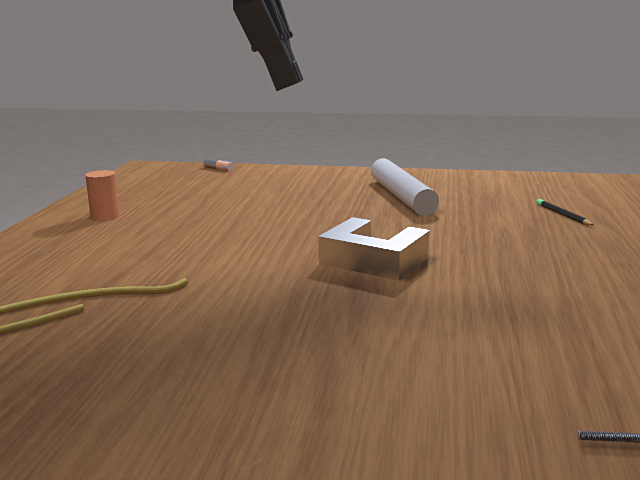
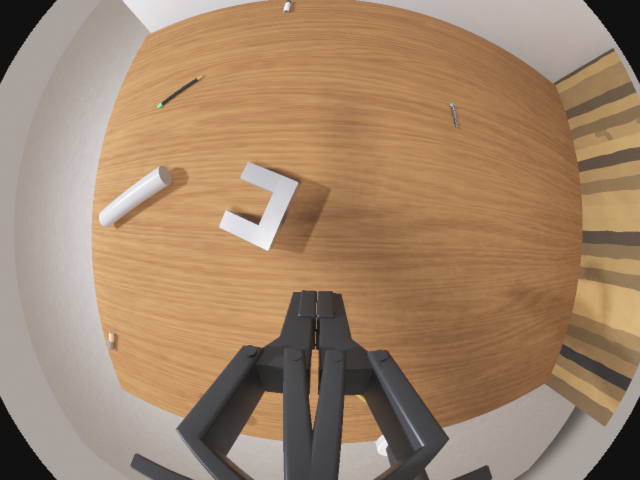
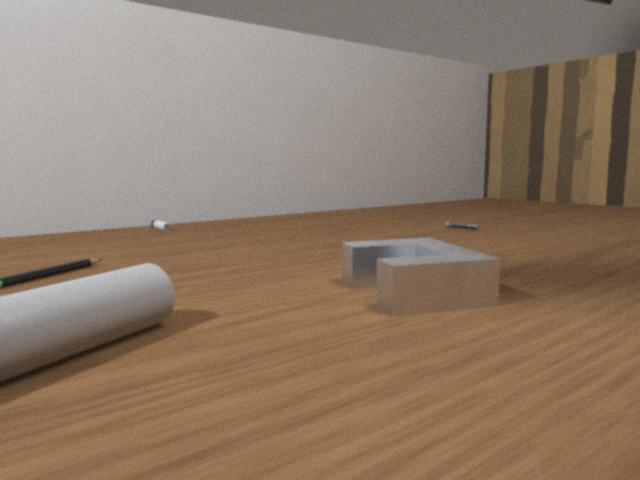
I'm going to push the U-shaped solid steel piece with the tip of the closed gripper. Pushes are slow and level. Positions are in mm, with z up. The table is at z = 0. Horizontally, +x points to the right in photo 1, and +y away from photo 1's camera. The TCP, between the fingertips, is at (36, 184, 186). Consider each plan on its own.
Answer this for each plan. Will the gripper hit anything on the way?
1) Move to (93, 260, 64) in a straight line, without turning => No
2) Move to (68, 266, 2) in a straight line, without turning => Yes
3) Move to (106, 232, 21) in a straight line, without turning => Yes
